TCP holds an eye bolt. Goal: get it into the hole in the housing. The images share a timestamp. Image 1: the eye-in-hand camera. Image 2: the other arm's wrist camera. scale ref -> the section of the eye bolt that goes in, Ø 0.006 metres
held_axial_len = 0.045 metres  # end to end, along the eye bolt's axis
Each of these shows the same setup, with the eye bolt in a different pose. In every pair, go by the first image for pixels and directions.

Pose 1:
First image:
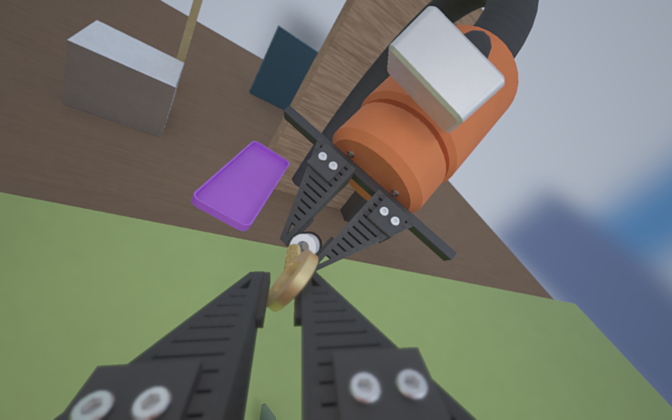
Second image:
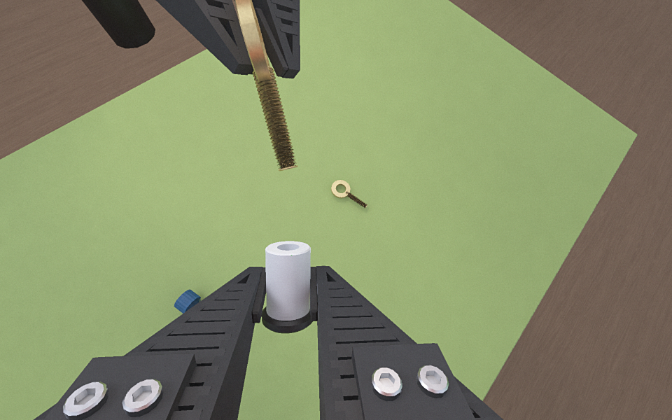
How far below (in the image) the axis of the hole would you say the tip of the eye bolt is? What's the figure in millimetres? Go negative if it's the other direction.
-0.2
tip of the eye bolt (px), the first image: (294, 249)
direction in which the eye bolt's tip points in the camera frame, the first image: [-0.12, -0.12, 0.98]

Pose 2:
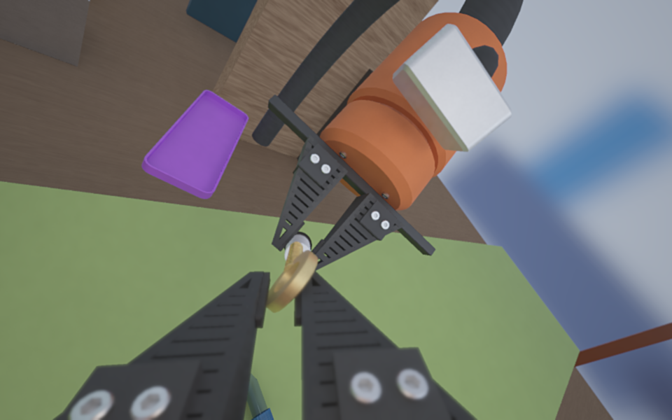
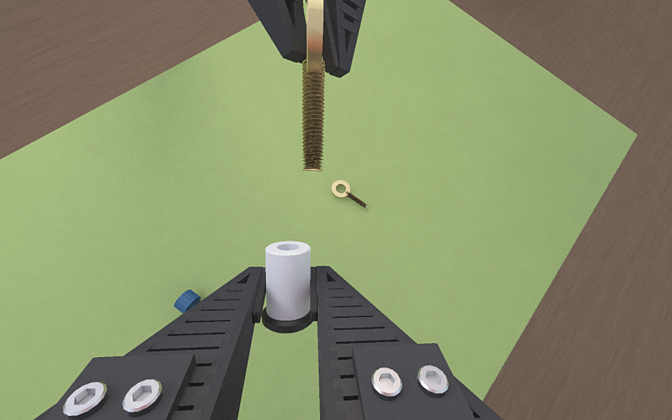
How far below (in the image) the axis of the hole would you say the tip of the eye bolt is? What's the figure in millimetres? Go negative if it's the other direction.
-10.1
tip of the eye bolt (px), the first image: (296, 247)
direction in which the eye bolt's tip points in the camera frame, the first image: [-0.09, -0.15, 0.98]
